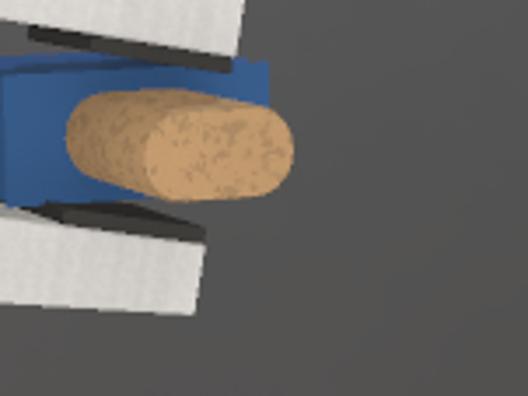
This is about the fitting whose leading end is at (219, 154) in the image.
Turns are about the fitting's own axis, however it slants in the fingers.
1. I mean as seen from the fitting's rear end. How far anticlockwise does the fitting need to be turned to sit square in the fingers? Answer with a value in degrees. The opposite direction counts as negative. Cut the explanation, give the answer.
11.0
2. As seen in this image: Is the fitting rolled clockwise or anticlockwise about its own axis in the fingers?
anticlockwise
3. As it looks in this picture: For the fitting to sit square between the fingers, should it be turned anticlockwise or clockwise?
clockwise
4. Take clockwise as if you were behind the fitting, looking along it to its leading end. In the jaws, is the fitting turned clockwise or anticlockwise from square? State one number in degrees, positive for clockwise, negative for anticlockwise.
11.0
